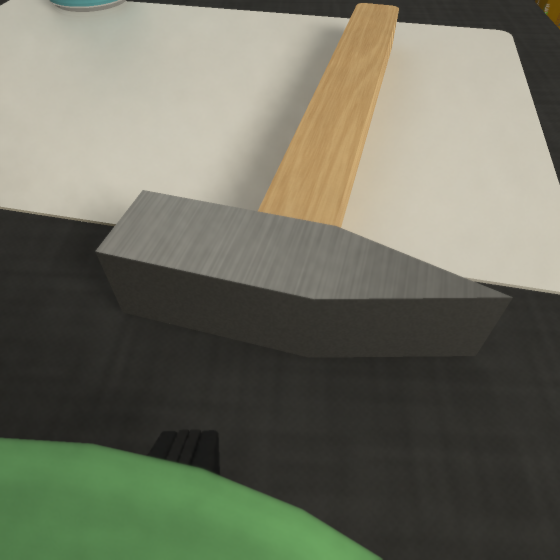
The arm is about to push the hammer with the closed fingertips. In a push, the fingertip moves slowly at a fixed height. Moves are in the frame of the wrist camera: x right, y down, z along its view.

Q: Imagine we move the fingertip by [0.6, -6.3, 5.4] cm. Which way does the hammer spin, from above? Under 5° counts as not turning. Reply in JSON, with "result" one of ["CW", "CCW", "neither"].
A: {"result": "CW"}

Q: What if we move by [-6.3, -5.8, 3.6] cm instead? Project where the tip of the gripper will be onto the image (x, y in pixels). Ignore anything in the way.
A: [8, 223]

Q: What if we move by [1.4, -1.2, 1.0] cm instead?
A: [258, 399]

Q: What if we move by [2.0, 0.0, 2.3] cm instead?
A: [280, 429]
